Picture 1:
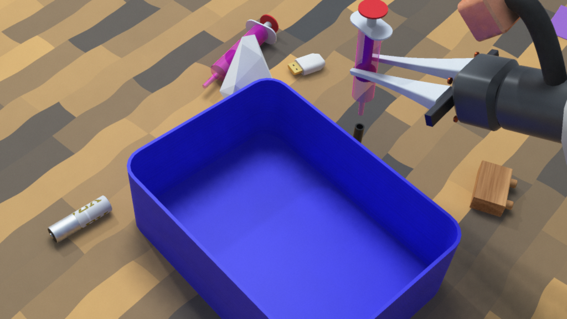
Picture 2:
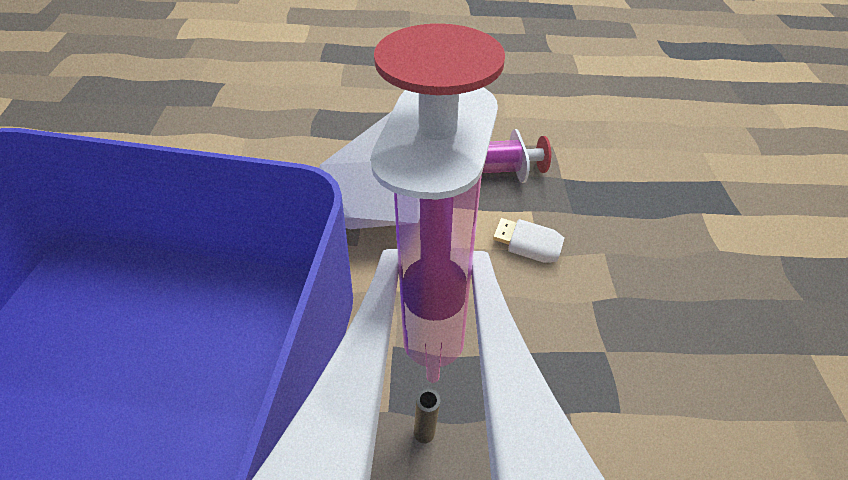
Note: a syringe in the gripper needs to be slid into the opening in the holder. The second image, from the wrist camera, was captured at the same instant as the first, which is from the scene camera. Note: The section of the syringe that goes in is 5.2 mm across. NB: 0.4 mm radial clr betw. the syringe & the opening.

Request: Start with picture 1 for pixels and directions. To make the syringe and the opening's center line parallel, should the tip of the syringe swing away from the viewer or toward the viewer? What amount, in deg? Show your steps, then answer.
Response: Tip at (360, 113)
50 mm back along its center line: (365, 70)
If it were straight, that would be at (369, 70)
The difference has a component of 1.0 px toward the viewer
At about 0.85 px/mm, that's 1.0 / 0.85 = 1.2 mm
Its top leans asin(1.2 / 50) = 1° that way, so its tip points away from the viewer
Final answer: 1° toward
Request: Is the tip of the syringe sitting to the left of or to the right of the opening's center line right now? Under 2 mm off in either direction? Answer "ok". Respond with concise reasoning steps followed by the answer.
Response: Tip at (360, 113), opening at (359, 126)
Gap along the axis ≈ 13.7 mm
Pushed straight in, it lands at (358, 124)
Its miss has a component of 1.7 px to the left
Scale that way ≈ 1.17 px/mm
Offset = 1.7 / 1.17 = 1.5 mm
Final answer: ok
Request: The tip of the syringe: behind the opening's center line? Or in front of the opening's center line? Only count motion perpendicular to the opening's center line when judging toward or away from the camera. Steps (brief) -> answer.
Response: Picture 1: tip at (360, 113), opening at (359, 126)
Picture 2: tip at (432, 377), opening at (428, 399)
Let g be the gap along the axis, d the offset away from picture 1's camera, and s the offset to the right in picture 1
s ≈ -1.4 mm
In picture 1 it looks 10.7 mm out along the axis: 0.69 g + 0.72 d = 10.7
In picture 2 it looks 0.6 mm across the axis (right is positive): 0.83 d + 0.56 s = 0.6
Solving: g = 13.8 mm, d = 1.7 mm
Final answer: Behind
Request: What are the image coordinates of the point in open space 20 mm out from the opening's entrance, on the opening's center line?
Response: (363, 110)
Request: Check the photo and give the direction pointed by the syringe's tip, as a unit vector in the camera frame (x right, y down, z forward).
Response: [0.00, 0.64, 0.77]
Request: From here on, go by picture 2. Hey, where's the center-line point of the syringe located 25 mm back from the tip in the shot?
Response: (433, 335)
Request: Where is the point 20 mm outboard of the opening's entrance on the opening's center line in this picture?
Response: (431, 374)
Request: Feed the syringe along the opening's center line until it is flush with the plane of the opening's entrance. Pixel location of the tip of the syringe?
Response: (430, 394)
